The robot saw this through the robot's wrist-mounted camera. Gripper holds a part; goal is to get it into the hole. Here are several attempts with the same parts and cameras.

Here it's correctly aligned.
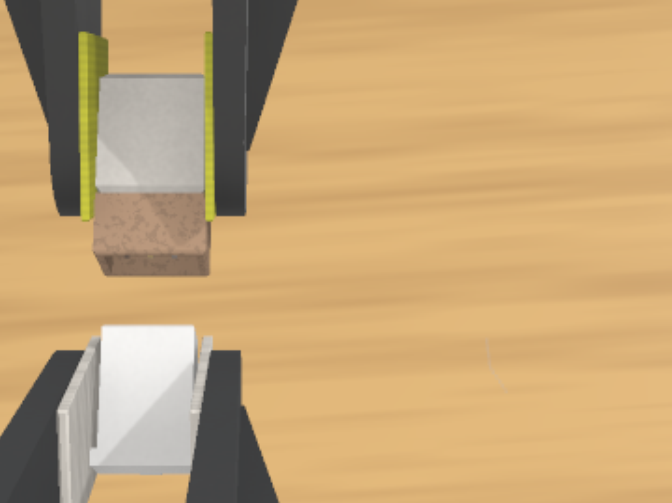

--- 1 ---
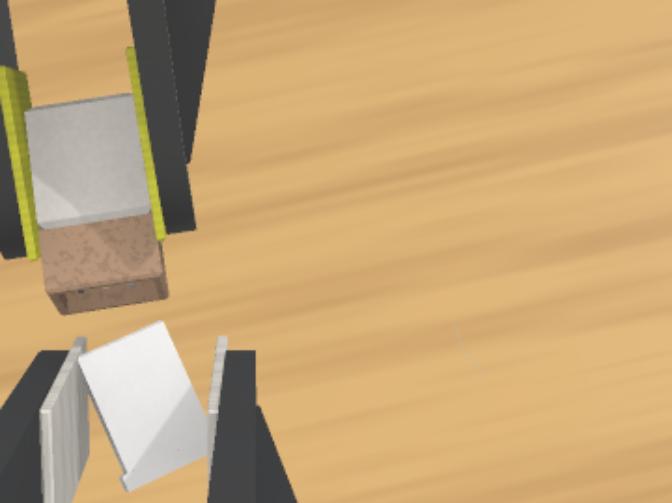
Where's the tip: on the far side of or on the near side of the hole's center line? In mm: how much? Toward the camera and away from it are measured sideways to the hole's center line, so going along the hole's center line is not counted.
3.9 mm to the far side

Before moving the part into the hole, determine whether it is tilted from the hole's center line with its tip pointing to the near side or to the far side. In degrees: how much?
9° to the near side

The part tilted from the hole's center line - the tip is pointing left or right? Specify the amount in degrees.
16° left

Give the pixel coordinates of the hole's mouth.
(109, 296)

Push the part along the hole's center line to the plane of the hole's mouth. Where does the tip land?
(113, 305)

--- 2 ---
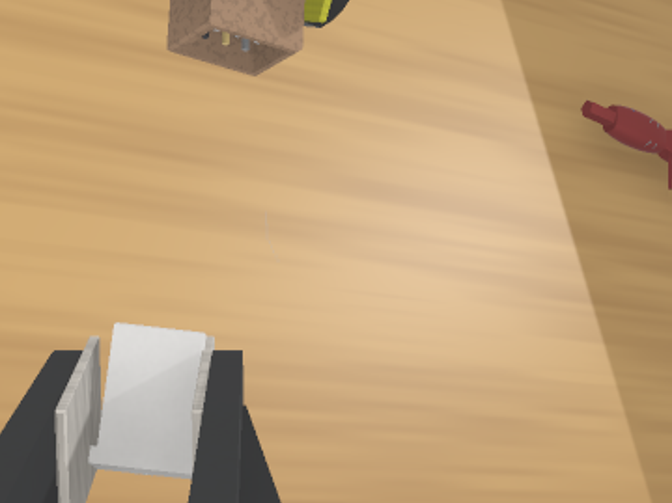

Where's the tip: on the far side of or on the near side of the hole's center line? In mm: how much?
3.7 mm to the far side

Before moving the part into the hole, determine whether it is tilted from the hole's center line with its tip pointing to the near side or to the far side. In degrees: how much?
1° to the near side

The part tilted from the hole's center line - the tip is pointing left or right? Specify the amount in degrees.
3° right

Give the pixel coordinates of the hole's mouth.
(234, 51)

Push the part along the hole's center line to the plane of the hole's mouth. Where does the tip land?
(179, 59)

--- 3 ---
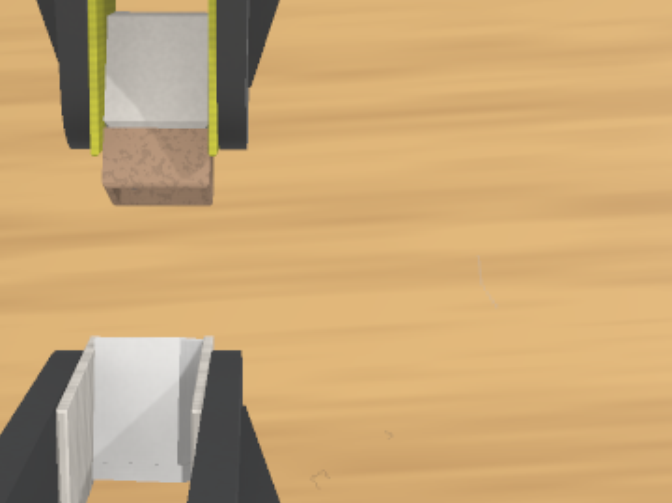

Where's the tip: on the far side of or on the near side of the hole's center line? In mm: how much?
8.3 mm to the near side

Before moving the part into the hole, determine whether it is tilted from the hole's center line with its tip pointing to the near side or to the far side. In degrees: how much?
6° to the near side

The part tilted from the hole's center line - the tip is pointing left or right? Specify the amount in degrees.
0°

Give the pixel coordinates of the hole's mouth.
(159, 196)

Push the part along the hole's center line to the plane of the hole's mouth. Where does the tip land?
(155, 180)

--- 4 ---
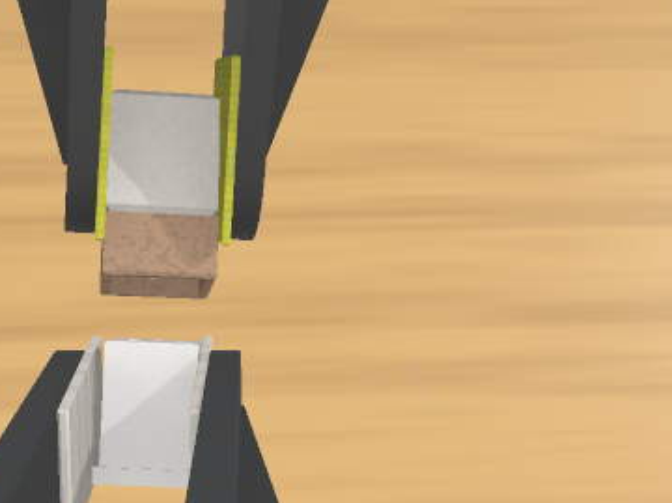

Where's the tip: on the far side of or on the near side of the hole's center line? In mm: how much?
0.0 mm

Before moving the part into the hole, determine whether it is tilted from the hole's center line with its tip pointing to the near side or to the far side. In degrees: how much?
15° to the near side

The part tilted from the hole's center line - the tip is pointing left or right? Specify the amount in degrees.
1° right

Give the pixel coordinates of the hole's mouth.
(156, 287)

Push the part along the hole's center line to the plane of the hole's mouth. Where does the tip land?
(156, 287)

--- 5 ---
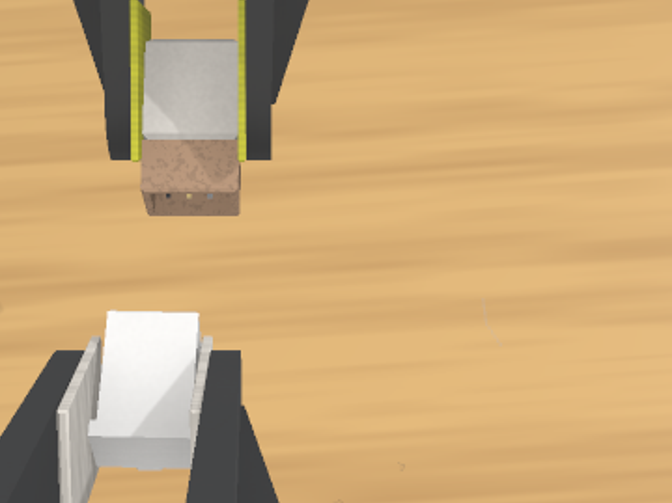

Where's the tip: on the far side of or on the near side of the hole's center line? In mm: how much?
18.0 mm to the near side

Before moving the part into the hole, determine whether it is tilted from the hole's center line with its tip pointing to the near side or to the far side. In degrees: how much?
14° to the far side

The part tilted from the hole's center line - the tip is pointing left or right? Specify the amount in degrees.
2° right

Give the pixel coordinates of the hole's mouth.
(191, 204)

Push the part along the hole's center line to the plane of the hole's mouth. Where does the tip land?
(160, 156)

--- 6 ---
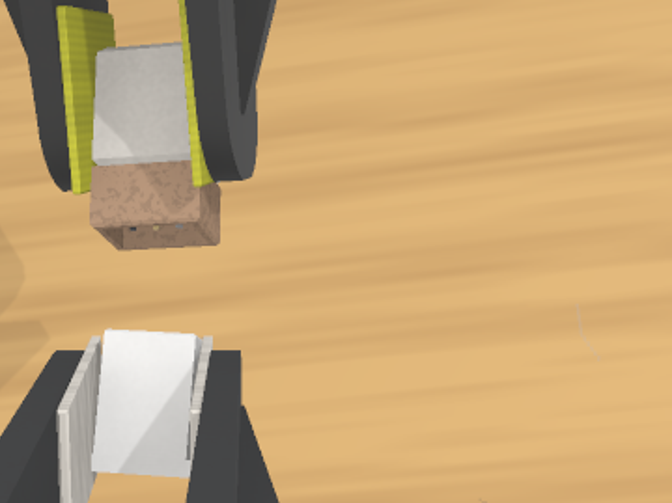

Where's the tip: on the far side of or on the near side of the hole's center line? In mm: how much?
1.5 mm to the far side

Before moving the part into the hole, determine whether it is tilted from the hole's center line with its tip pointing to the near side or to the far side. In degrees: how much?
6° to the near side

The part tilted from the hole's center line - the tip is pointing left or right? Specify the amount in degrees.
3° right

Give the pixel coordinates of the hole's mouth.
(156, 236)

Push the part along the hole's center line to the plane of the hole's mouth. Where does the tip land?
(159, 240)

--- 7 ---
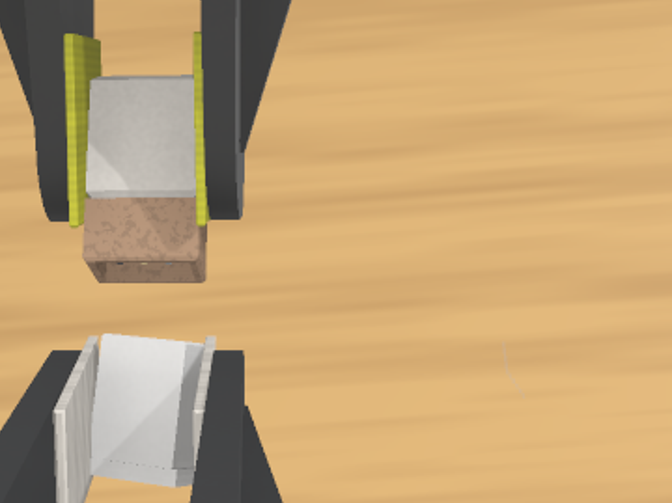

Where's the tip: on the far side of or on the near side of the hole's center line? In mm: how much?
2.3 mm to the far side

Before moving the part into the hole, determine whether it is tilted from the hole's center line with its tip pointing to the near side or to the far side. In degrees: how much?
12° to the near side

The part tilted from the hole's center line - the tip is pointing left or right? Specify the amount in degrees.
5° right

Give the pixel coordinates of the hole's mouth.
(146, 272)

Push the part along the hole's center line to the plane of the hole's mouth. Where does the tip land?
(160, 277)
